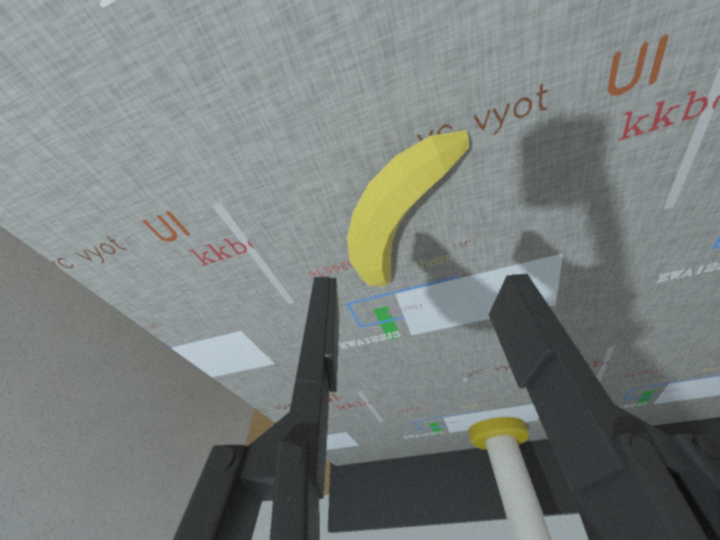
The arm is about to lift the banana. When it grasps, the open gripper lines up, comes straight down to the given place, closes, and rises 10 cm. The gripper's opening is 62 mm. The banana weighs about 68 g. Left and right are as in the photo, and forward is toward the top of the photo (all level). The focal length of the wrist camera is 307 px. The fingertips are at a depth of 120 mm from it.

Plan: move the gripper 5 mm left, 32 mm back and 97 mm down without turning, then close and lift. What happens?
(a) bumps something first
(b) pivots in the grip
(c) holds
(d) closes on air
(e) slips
c
